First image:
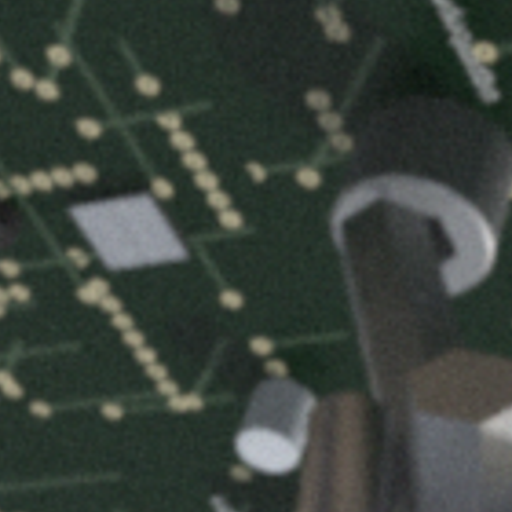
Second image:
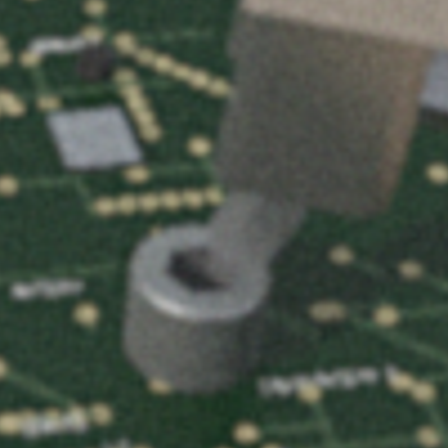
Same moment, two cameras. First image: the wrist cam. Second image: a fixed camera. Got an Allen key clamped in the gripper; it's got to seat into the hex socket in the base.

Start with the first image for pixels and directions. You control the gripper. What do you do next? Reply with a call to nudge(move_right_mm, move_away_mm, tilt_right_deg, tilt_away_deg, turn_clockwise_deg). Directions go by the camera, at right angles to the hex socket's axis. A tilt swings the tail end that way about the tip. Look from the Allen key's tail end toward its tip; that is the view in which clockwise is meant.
nudge(2.4, 3.3, -18, 19, -21)
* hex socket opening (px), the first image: (410, 241)
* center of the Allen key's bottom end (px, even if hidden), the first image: (381, 234)
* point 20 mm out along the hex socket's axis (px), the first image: (352, 418)
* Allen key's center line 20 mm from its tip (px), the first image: (420, 375)
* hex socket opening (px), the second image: (201, 269)
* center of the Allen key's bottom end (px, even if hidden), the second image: (242, 240)
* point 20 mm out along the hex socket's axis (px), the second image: (220, 121)
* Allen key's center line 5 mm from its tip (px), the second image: (256, 220)
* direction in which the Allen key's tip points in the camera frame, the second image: [-0.11, 0.51, 0.85]
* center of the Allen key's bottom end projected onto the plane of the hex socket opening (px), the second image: (239, 265)
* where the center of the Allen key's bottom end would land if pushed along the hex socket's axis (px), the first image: (391, 206)

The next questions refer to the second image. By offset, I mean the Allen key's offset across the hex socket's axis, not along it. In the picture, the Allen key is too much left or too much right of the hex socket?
Too much right

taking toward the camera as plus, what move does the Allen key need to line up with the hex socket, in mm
+1.5 mm

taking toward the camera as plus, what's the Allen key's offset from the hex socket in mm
-1.5 mm
